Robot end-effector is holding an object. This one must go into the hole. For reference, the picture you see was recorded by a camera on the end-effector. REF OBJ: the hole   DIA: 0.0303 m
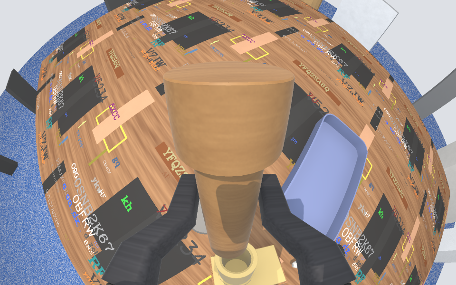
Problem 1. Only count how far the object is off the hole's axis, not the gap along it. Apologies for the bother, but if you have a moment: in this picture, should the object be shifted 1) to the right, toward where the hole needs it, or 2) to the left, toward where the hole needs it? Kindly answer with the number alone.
1

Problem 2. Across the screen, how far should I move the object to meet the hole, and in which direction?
6.5 mm to the right
